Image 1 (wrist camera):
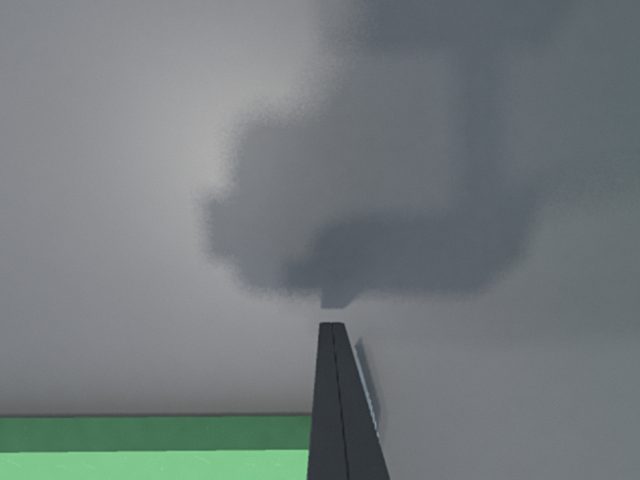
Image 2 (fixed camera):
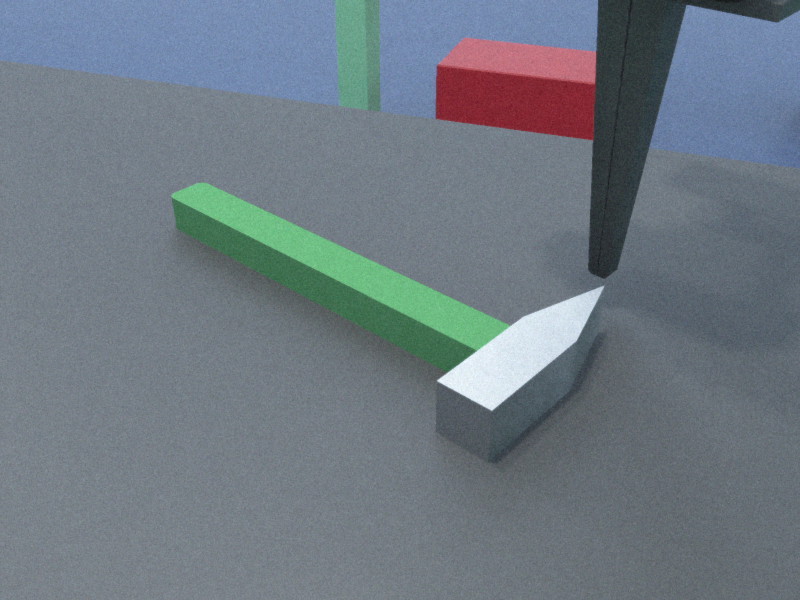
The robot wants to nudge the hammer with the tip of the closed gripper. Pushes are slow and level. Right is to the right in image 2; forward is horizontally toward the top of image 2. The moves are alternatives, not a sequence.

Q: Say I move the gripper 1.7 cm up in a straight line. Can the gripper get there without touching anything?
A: Yes

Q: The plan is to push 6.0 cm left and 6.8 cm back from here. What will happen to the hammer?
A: It slides along with almost no turn.

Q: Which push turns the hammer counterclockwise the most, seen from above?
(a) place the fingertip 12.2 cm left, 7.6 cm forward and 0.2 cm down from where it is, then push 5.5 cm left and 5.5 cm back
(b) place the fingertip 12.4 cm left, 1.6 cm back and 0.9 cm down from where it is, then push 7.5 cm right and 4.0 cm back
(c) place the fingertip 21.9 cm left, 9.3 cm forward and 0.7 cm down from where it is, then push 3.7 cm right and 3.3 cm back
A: (a)

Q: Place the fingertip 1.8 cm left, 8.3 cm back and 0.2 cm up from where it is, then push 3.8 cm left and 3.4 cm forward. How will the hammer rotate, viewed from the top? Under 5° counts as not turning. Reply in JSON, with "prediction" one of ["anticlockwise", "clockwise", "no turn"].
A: {"prediction": "no turn"}

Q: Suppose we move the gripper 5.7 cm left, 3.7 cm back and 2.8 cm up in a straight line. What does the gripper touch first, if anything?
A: Nothing

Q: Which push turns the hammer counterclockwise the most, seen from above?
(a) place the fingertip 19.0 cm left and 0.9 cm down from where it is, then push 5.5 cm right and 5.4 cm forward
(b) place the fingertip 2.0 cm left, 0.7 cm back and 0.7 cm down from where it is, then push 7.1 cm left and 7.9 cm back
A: (b)
